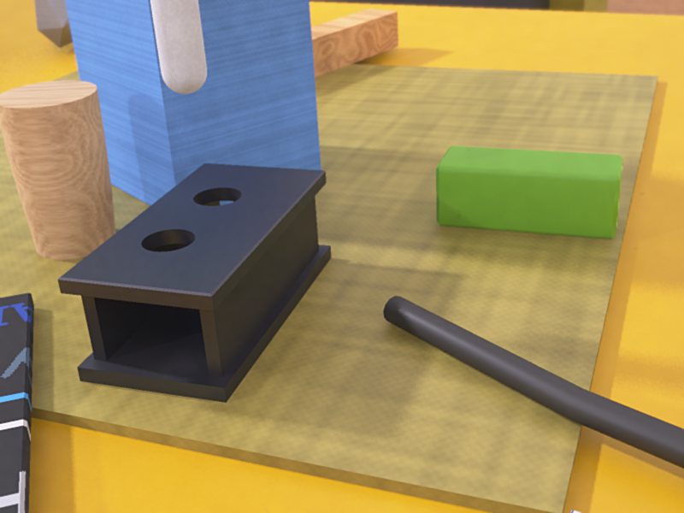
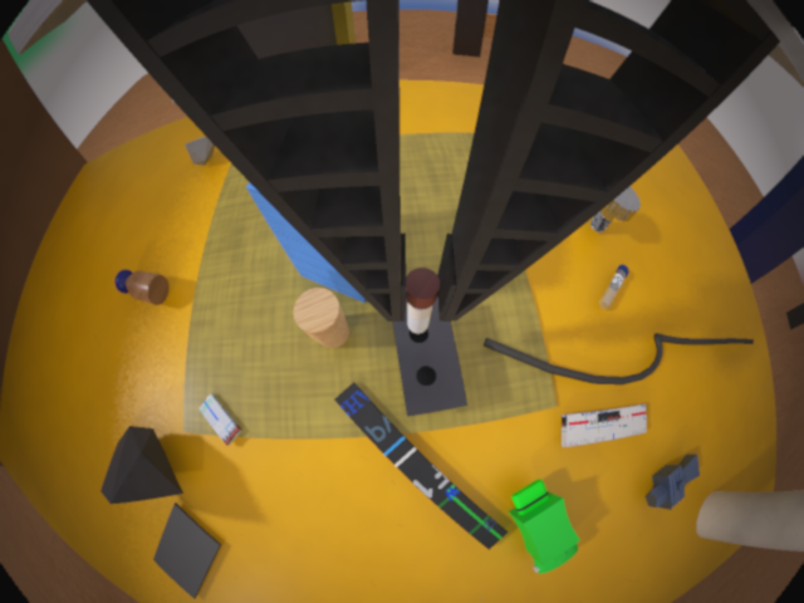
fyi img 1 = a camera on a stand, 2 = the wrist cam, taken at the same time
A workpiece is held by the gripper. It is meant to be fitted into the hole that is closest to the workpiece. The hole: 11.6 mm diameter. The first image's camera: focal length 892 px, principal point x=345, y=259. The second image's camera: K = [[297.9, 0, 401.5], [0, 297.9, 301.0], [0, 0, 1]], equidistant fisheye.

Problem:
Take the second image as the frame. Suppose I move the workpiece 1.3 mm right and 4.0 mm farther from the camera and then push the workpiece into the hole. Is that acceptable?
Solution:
Yes. It's already straight, so go ahead.
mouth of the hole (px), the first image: x=217, y=196
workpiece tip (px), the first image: x=187, y=92
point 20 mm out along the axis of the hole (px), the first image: x=207, y=115
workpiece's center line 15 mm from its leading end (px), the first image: x=177, y=24
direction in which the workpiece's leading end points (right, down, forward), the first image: [0.06, 0.90, 0.44]
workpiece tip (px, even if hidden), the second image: x=417, y=325
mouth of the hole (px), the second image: x=418, y=333
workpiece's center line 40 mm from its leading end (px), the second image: x=421, y=292
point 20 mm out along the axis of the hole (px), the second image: x=420, y=322
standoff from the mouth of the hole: 26.2 mm
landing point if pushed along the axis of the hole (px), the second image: x=415, y=339
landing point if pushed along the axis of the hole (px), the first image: x=201, y=201
